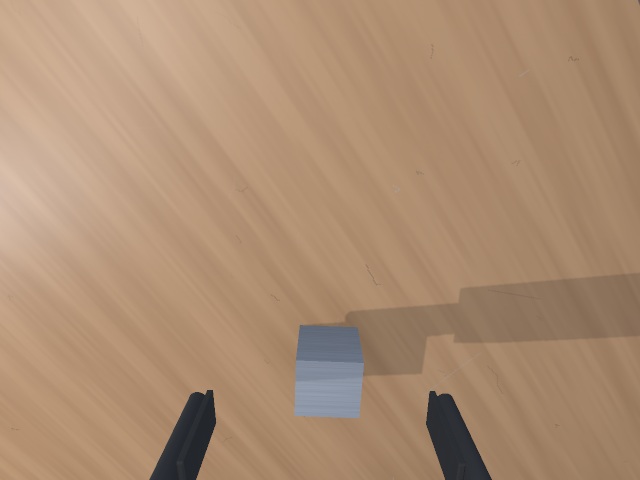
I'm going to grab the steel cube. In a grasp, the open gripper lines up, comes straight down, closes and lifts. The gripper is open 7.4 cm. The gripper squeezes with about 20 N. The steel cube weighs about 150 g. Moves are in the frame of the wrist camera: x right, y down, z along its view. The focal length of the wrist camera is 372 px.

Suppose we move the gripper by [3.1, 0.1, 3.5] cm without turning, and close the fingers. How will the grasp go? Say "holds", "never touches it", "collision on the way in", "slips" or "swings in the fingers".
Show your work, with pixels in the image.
Open fingertips: [307, 372] and [474, 373]
Their height above the table: 1.4 cm
Way in: a finger hits the steel cube at [305, 407].
Answer: collision on the way in
